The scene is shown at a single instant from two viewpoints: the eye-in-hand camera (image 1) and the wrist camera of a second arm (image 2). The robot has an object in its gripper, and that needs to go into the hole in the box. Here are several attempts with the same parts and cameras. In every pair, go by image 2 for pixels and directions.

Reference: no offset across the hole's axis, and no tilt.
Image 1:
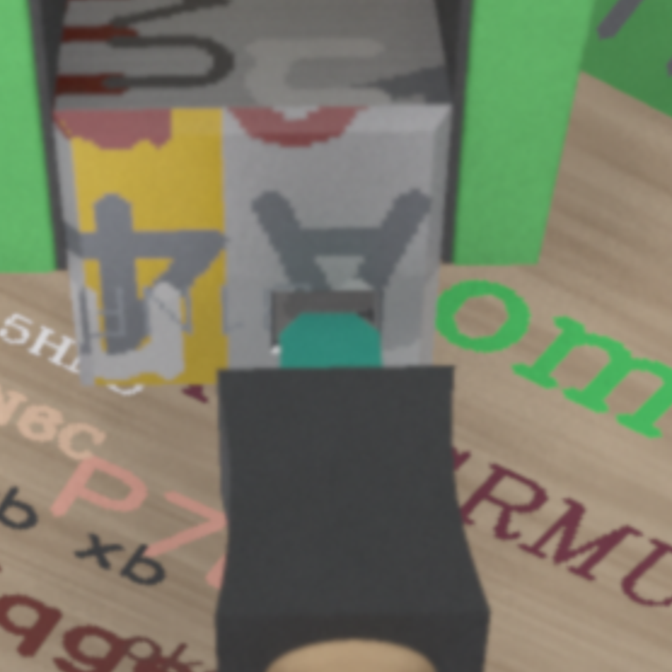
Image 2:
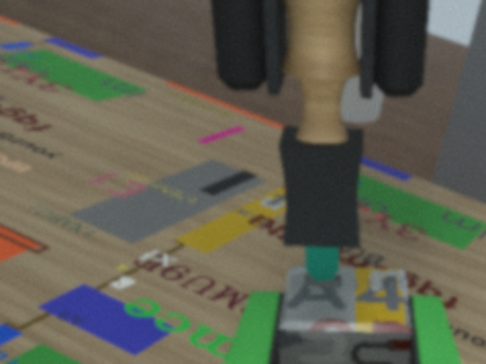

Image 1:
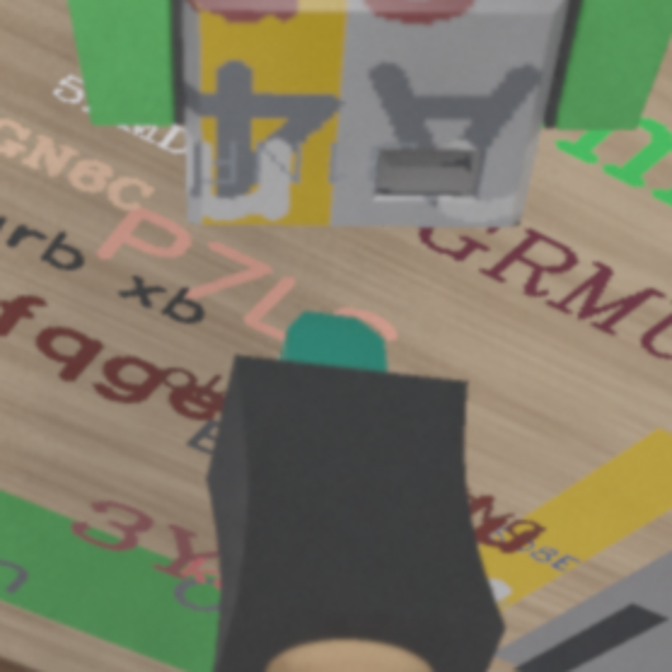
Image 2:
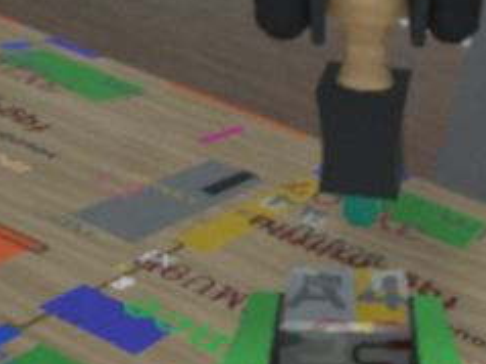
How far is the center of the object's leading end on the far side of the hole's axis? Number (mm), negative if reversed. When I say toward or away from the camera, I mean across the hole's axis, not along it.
2.6

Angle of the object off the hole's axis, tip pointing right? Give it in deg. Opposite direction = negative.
1

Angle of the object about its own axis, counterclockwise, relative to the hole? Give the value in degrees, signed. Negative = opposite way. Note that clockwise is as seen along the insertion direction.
-9

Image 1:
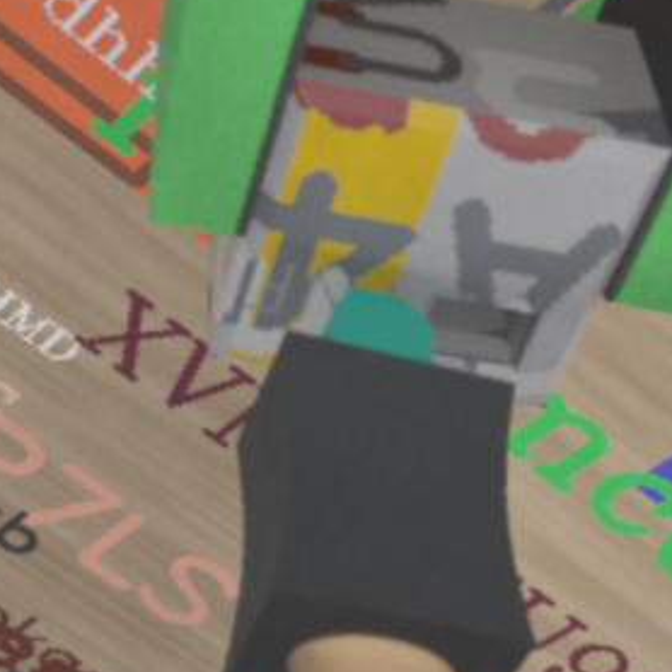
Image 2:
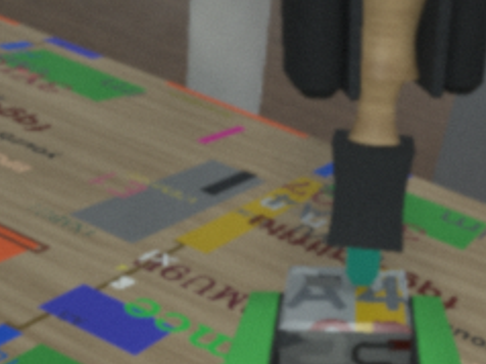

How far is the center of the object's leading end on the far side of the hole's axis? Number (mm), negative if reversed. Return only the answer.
-1.6

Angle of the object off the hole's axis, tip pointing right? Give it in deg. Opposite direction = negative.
-3

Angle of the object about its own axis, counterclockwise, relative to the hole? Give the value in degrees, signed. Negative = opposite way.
-2

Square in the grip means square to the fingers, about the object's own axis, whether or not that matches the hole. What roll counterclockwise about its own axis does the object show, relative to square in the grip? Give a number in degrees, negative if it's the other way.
-17

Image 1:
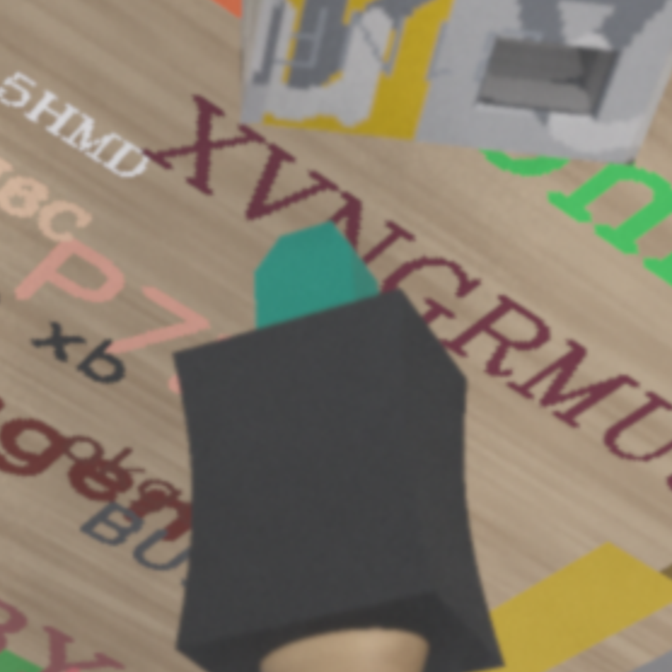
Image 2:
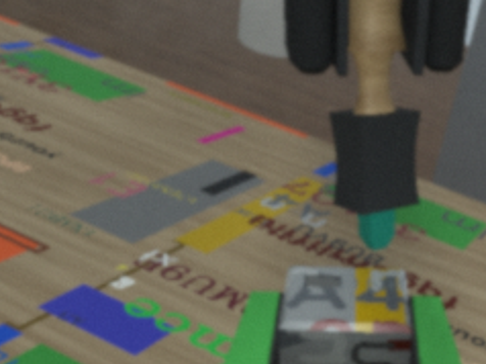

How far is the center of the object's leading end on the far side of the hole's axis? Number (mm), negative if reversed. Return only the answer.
16.1

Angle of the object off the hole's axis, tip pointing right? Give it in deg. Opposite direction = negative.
3

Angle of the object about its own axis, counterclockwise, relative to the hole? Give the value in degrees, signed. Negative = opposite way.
34

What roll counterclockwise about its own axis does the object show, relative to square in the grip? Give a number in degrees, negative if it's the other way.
25

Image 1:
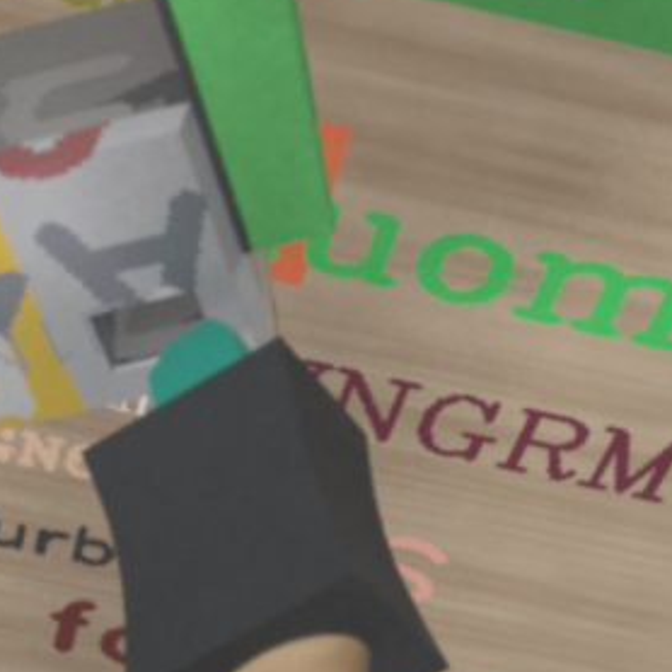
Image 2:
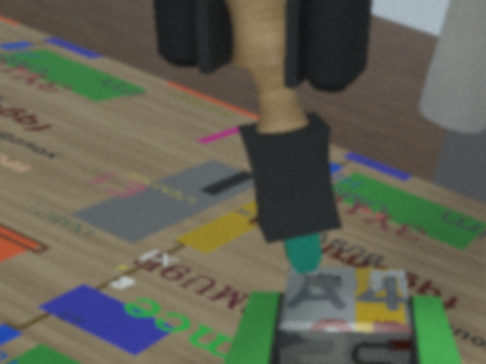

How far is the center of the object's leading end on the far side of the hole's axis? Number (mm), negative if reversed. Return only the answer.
-0.2

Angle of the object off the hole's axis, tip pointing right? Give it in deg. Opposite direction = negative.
8

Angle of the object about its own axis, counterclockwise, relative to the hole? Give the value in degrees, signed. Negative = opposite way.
16

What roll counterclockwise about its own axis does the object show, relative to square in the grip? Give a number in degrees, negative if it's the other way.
30

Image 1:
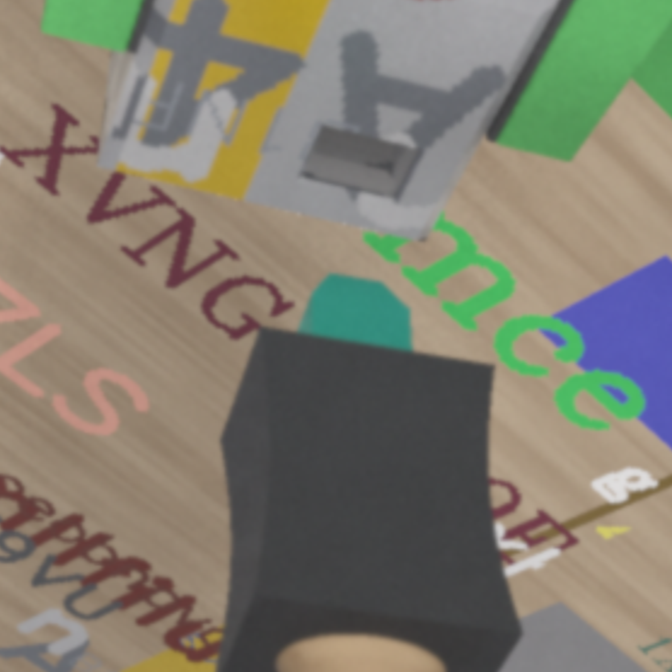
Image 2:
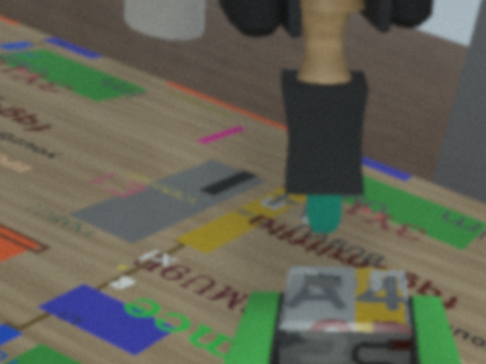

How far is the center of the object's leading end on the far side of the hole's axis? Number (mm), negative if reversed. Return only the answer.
2.3

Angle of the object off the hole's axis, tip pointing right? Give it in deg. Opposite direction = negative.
0

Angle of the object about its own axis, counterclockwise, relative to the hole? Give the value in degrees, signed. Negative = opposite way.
4
